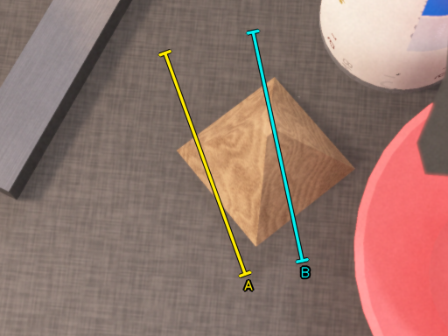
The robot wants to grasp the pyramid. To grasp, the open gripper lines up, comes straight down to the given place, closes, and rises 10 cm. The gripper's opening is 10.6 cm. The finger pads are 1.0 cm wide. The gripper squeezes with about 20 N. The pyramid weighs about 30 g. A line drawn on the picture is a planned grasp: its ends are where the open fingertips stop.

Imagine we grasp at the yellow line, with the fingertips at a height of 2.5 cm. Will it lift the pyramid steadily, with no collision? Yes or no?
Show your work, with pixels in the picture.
Open fingertips: (165, 53) and (245, 274)
Way in: clear.
Between the pads: nothing. They close 0.8 cm to the side of it.
Answer: No
